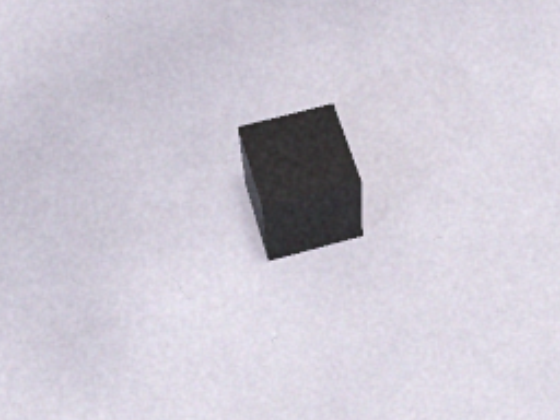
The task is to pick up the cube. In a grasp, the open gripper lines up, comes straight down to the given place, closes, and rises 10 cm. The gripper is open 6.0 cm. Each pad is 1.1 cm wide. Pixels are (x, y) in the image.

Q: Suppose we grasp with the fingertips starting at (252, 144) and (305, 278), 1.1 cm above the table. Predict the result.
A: It's held firmly, and lifts cleanly.
